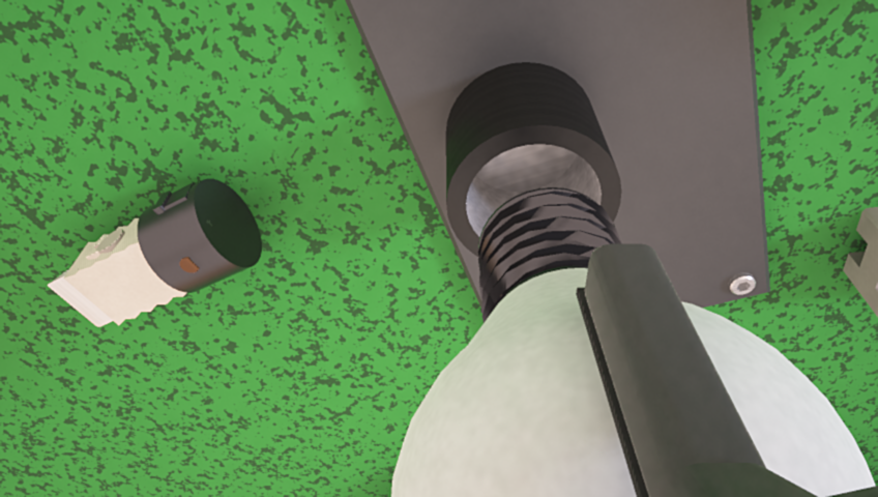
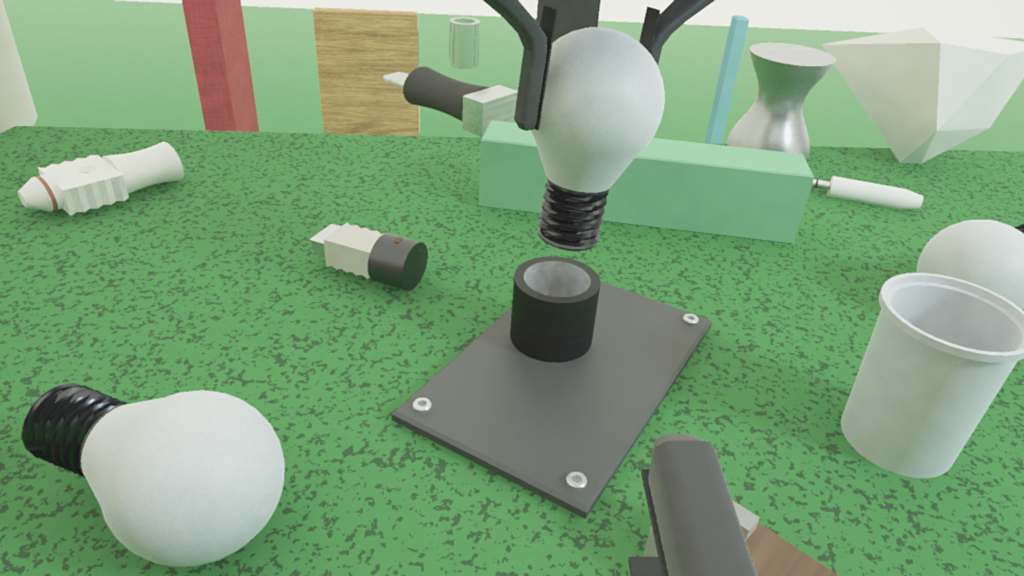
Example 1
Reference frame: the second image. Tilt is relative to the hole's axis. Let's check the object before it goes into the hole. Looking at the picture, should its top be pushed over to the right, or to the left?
Left
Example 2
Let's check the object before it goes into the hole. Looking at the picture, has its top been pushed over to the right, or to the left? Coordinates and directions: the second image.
Right
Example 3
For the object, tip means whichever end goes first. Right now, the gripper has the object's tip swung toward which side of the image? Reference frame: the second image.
Left
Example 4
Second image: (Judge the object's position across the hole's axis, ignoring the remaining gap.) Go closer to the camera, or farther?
Closer.
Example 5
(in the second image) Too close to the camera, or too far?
Too far.
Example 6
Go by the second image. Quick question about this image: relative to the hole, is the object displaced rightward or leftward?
It's displaced rightward.
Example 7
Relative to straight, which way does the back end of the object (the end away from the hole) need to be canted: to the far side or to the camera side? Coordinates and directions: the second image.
Camera side
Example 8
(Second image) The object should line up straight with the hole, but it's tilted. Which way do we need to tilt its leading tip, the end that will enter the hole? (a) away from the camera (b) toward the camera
a
